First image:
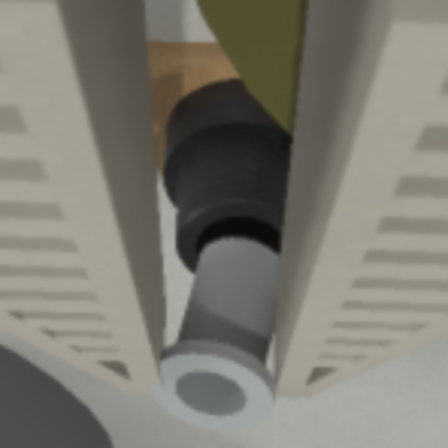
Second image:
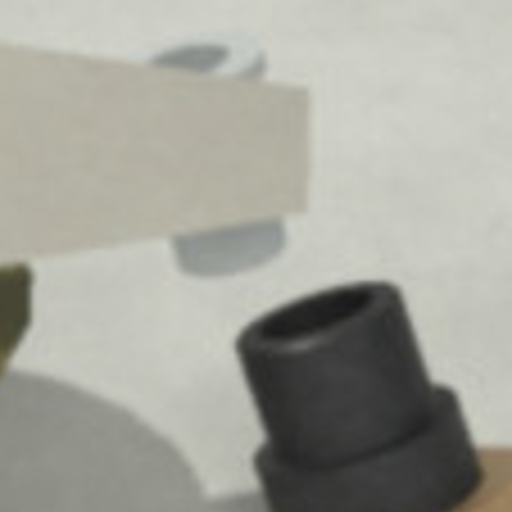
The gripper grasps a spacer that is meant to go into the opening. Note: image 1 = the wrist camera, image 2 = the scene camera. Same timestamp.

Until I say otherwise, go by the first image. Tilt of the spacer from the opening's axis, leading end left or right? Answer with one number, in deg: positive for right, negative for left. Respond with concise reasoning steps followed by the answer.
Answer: Leading end at (243, 269)
10 mm back along its center line: (226, 331)
If it were straight, that would be at (242, 332)
The difference has a component of 15.7 px left
At about 8.54 px/mm, that's 15.7 / 8.54 = 1.8 mm
Its tail end leans asin(1.8 / 10) = 10° that way, so its leading end points right
=> +10

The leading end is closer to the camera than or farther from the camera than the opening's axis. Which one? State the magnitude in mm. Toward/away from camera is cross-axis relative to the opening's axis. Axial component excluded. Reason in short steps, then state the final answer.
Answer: The first image: leading end at (243, 269), opening at (241, 248)
The second image: leading end at (232, 252), opening at (316, 314)
Let g be the gap along the axis, d the offset away from the first image's camera, and s the offset to the right in the first image
s ≈ 0.3 mm
In the first image it looks 2.5 mm out along the axis: 0.73 g + 0.68 d = 2.5
In the second image it looks -5.6 mm across the axis (right is positive): 0.9 d - 0.43 s = -5.6
Solving: g = 9.1 mm, d = -6.1 mm
=> 6.1 mm closer

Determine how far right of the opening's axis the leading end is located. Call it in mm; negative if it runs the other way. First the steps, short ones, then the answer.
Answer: Leading end at (243, 269), opening at (241, 248)
Gap along the axis ≈ 9.1 mm
Pushed straight in, it lands at (243, 215)
Its miss has a component of 2.0 px right
Scale that way ≈ 7.89 px/mm
Offset = 2.0 / 7.89 = 0.3 mm
=> +0.3
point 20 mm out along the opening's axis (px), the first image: (240, 370)
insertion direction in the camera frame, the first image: [-0.04, -0.84, 0.55]
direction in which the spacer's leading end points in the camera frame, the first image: [0.14, -0.83, 0.55]
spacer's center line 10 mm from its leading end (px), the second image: (208, 155)
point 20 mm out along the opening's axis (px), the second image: (249, 119)
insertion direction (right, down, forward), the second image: [0.31, 0.89, 0.33]
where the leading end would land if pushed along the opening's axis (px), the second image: (262, 340)
